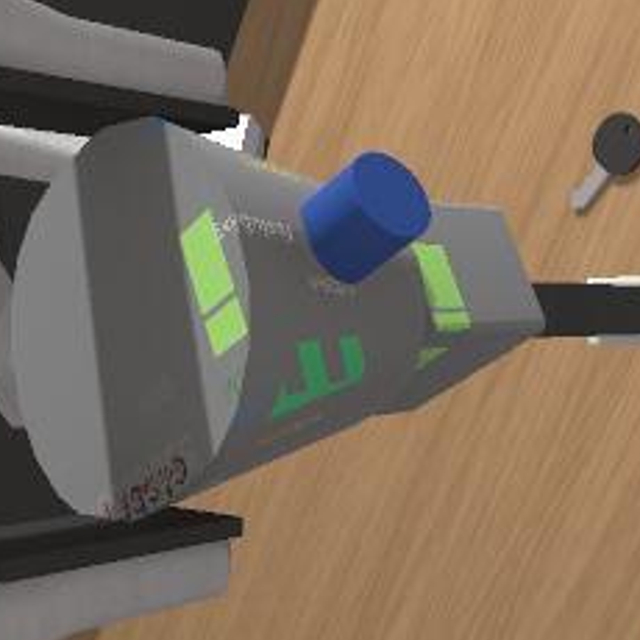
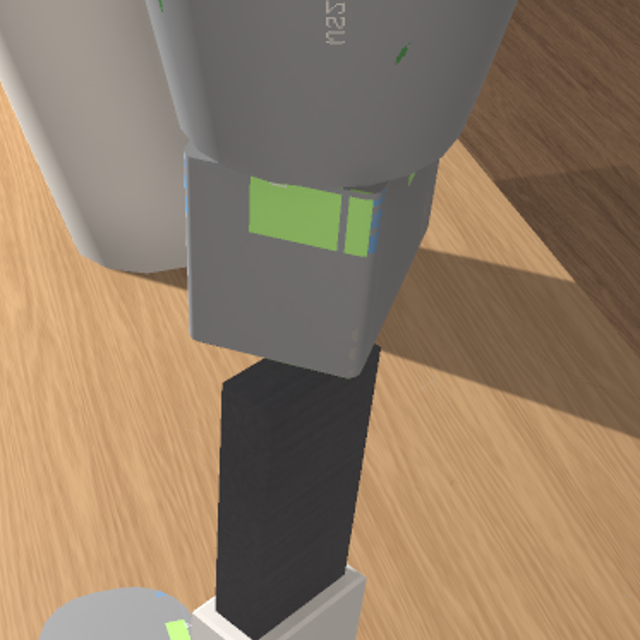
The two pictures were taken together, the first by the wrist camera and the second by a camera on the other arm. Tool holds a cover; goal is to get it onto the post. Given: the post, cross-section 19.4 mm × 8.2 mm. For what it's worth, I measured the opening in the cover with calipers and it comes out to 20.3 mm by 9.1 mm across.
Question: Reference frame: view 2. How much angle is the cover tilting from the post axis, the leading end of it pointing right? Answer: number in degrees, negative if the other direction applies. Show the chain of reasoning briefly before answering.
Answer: Leading end at (314, 278)
20 mm back along its center line: (327, 106)
If it were straight, that would be at (331, 100)
The difference has a component of 3.8 px left
At about 10.15 px/mm, that's 3.8 / 10.15 = 0.4 mm
Its rear end leans asin(0.4 / 20) = 1° that way, so its leading end points right
So: 1

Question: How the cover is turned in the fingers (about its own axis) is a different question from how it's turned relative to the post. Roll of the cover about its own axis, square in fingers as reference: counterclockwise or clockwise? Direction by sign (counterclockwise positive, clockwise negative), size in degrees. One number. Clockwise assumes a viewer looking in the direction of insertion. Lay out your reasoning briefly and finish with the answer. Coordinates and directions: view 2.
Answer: Across its leading end, its midline runs from (234, 260) to (396, 297)
Square in the fingers, that would run from (253, 242) to (378, 316)
So it's rolled about 25° counterclockwise
So: 25

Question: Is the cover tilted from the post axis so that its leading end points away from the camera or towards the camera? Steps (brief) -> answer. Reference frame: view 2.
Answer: If it were straight, the cover would be seen about 58° from end-on
It's seen about 54° from end-on
Its rear end leans 58 - 54 = 4° towards the camera, so its leading end points away from the camera
So: Away

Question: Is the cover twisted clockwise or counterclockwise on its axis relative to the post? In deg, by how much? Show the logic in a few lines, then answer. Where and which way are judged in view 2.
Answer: Across its leading end, its midline runs from (234, 260) to (396, 297)
Matched to the post, that would run from (253, 242) to (378, 317)
So it's rolled about 25° counterclockwise
So: Counterclockwise, 25 degrees

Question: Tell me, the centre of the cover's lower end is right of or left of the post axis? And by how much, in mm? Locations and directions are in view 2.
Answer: Right, 0.3 mm

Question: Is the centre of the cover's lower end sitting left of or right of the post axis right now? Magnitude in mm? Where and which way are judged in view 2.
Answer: Right, 0.3 mm
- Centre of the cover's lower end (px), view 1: (453, 312)
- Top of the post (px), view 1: (503, 311)
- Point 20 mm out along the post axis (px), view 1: (413, 310)
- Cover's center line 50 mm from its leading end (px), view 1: (126, 324)
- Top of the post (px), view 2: (303, 364)
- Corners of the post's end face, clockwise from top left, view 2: (222, 382), (331, 318), (381, 347), (272, 415)
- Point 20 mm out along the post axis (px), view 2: (318, 211)
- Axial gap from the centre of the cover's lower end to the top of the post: 11.8 mm
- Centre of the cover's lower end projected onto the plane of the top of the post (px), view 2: (305, 364)
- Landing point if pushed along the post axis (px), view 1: (504, 312)
